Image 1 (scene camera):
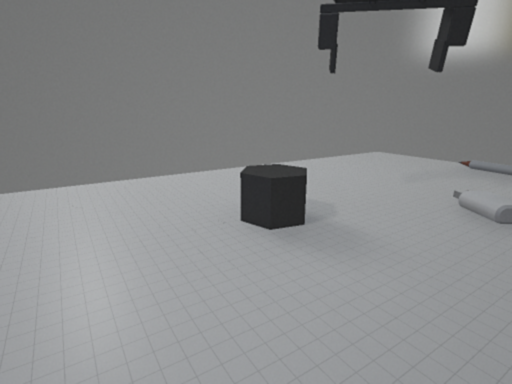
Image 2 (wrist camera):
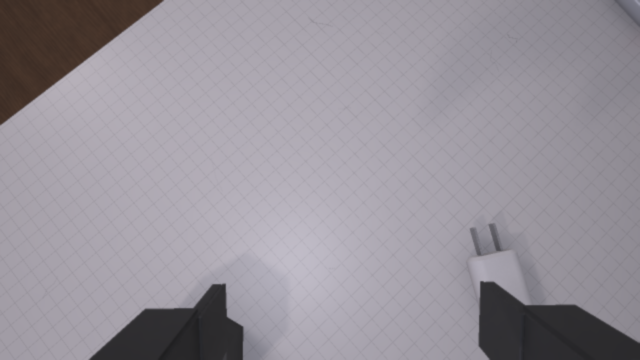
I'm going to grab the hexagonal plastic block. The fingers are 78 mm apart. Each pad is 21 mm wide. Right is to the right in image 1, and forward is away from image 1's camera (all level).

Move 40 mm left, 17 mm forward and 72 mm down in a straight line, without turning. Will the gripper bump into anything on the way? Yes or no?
No
